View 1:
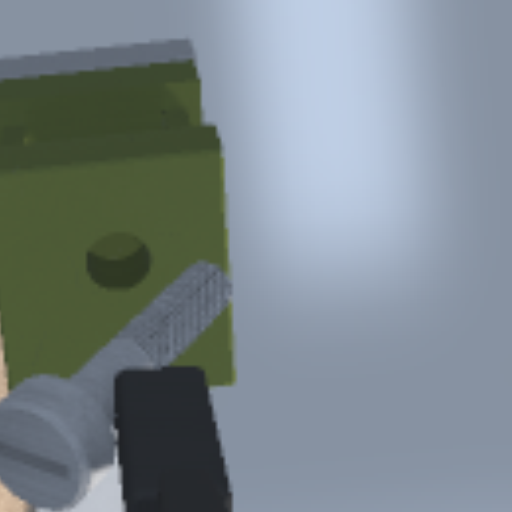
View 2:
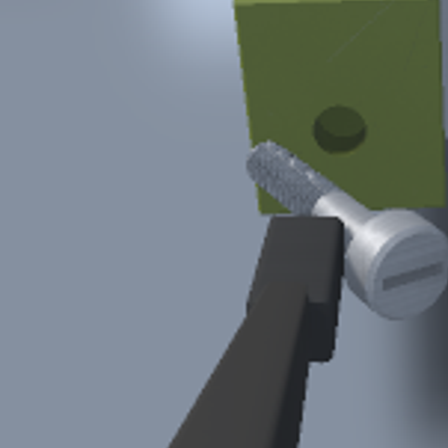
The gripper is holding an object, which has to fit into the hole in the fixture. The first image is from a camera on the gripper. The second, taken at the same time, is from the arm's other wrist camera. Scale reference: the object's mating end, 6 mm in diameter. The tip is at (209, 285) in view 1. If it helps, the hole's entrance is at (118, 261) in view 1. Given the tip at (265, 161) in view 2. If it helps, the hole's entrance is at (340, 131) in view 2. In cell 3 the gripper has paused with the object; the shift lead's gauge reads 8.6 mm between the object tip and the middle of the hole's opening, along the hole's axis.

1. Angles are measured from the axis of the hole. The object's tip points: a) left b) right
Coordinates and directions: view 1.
b
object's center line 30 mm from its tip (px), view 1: (65, 426)
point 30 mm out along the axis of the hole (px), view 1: (139, 413)
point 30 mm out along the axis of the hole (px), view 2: (323, 225)
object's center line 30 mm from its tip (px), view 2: (385, 253)
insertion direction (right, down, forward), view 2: [-0.05, -0.45, 0.89]
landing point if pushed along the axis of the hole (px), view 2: (273, 138)
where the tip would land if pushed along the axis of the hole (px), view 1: (199, 248)
